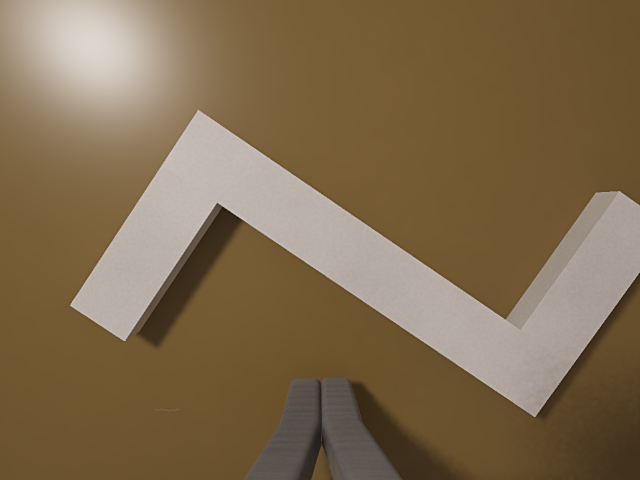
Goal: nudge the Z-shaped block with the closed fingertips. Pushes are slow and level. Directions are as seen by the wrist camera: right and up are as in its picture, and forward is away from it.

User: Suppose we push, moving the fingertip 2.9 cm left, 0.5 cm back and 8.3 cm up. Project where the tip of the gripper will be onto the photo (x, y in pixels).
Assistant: (211, 89)

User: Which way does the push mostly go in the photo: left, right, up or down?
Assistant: up

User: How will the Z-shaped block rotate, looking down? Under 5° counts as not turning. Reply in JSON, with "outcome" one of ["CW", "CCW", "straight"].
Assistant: {"outcome": "CW"}

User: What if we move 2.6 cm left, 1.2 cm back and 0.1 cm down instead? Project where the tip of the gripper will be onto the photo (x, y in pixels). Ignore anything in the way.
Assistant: (217, 412)
